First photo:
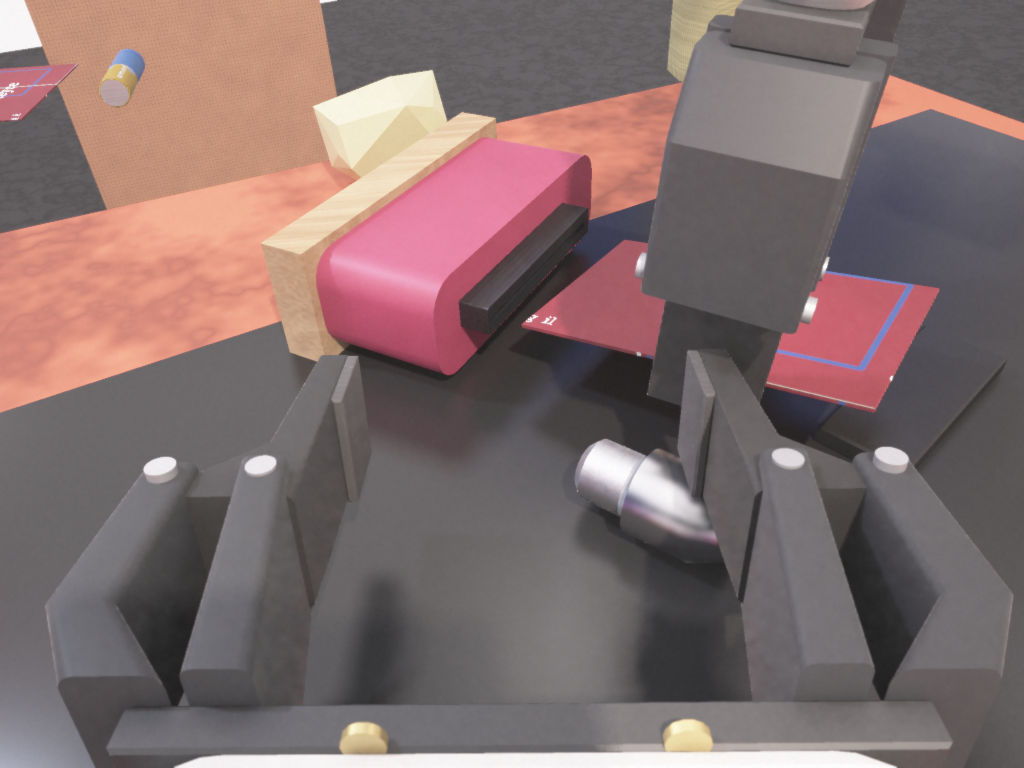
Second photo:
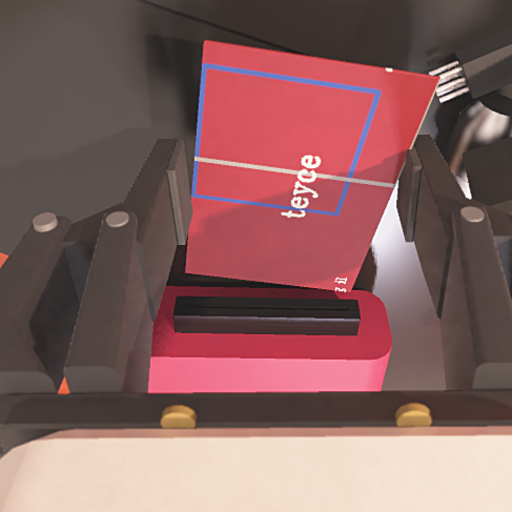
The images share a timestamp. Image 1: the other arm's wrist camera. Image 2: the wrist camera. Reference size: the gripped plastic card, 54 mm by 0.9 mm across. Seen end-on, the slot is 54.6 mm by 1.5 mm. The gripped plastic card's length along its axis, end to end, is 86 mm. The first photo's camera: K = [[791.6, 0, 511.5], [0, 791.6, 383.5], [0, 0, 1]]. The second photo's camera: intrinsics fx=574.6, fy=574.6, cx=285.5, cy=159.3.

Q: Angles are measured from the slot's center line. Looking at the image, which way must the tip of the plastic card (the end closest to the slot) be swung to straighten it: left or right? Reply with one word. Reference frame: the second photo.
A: right
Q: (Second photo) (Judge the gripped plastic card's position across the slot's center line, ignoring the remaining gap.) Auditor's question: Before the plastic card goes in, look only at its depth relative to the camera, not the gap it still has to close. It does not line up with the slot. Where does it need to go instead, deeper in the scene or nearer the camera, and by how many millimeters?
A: Nearer the camera, 1.7 mm
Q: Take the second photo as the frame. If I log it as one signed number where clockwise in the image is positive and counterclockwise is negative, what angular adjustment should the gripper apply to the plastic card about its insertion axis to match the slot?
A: -2°
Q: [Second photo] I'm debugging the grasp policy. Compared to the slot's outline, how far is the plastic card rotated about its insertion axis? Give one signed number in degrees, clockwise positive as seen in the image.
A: 2°
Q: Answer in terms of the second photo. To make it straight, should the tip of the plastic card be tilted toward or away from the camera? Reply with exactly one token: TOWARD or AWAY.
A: TOWARD
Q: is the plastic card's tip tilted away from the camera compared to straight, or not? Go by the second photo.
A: yes
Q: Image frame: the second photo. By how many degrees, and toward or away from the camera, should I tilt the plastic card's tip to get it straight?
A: 7 degrees, toward the camera.
